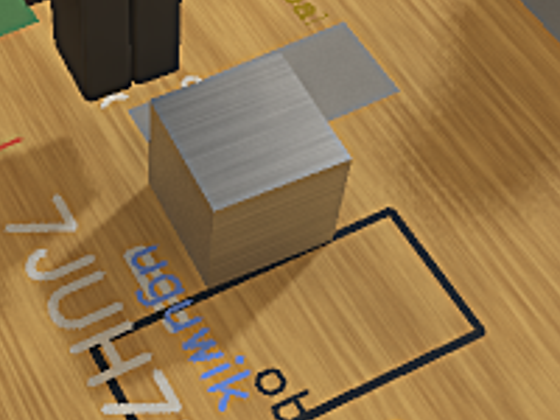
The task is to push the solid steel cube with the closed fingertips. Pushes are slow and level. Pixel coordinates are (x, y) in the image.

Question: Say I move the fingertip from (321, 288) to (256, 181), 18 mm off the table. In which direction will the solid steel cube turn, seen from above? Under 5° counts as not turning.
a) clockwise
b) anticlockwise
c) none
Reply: c
